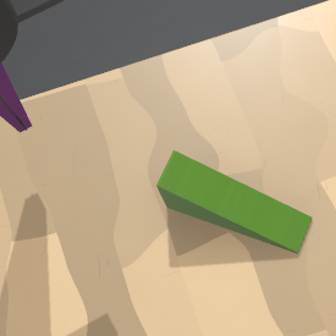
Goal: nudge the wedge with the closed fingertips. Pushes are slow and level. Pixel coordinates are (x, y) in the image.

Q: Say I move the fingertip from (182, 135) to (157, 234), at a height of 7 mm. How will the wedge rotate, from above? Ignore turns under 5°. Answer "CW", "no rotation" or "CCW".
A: CCW
